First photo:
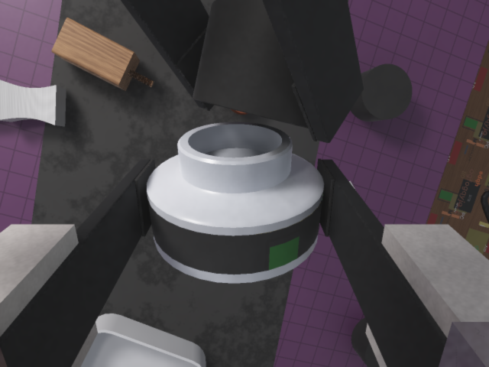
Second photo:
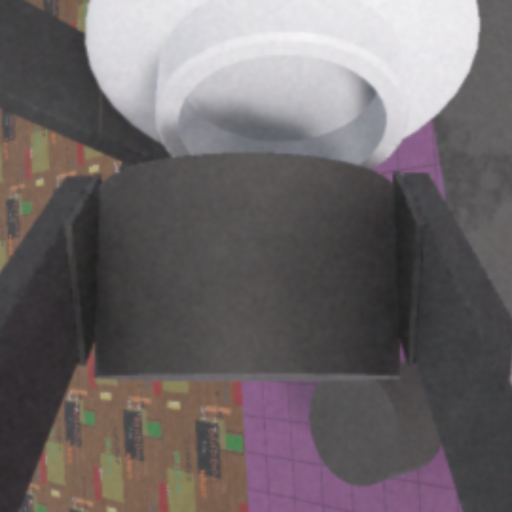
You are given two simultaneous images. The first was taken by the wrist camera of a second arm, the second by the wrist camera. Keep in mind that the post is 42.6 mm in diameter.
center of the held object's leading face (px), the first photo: (259, 115)
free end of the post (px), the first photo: (235, 138)
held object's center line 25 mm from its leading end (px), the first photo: (277, 44)
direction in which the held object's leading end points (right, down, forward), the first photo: [-0.24, 0.95, 0.21]
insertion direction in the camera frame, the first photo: [0.00, 0.88, 0.47]
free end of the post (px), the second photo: (282, 128)
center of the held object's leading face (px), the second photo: (246, 193)
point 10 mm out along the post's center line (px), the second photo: (282, 176)
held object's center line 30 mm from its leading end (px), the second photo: (247, 372)
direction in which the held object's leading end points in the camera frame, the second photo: [0.00, -0.98, 0.18]
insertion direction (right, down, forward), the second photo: [0.01, -0.86, 0.51]
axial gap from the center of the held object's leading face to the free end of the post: 8.7 mm
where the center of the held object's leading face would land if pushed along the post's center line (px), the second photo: (247, 152)
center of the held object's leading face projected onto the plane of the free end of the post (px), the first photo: (259, 138)
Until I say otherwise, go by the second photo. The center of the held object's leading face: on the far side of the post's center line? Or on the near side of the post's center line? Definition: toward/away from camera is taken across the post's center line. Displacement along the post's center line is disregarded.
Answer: far side
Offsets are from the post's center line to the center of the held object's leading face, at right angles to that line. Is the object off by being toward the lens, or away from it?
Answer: Away from the lens, 6.8 mm.
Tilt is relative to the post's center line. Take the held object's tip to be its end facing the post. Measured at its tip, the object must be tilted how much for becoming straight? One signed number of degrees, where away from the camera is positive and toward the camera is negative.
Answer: +20.5°
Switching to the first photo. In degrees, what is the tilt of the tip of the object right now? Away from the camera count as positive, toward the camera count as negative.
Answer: -15.4°
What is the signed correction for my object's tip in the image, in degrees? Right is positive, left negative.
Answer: 13.6°
